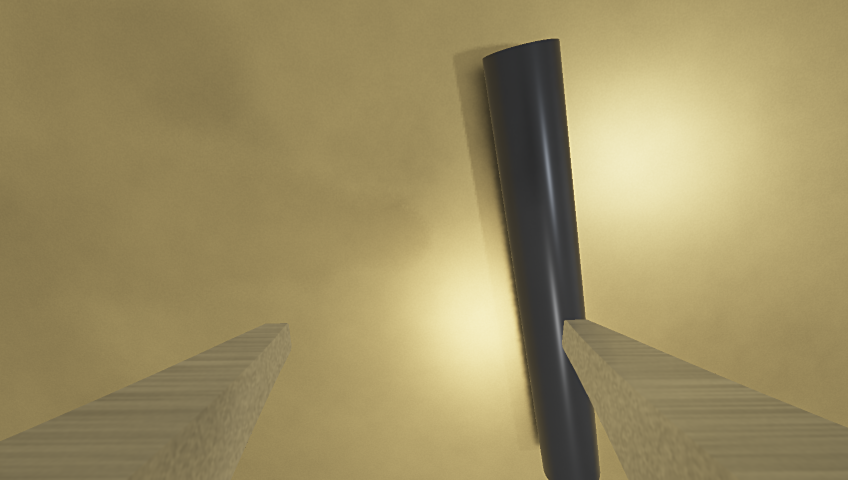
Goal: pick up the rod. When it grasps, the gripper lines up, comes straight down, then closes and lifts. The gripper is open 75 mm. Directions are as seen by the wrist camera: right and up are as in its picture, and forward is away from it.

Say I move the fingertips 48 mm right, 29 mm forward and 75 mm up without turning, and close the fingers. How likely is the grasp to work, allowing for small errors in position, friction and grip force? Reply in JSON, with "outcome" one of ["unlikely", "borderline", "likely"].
{"outcome": "unlikely"}

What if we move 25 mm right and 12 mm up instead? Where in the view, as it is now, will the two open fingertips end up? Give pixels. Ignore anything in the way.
(379, 293) and (652, 289)
